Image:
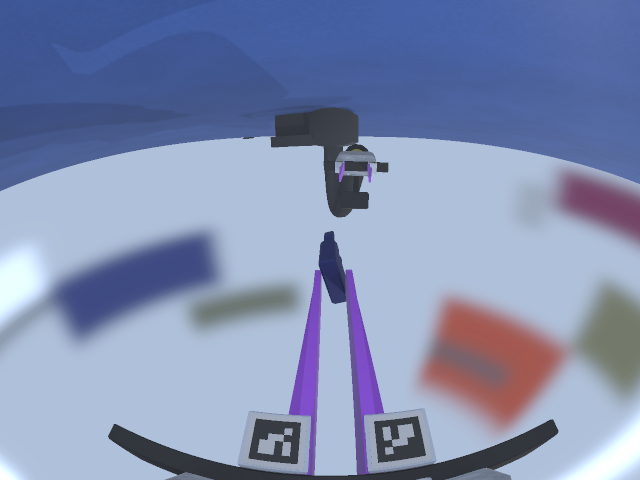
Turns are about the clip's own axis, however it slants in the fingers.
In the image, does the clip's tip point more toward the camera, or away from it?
Away

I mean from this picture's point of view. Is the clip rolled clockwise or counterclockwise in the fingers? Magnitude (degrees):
15 degrees counterclockwise

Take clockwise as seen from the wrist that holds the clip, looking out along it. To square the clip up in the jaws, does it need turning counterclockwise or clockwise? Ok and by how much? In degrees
15 degrees clockwise

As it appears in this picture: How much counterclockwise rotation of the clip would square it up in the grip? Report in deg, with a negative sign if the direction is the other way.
-15
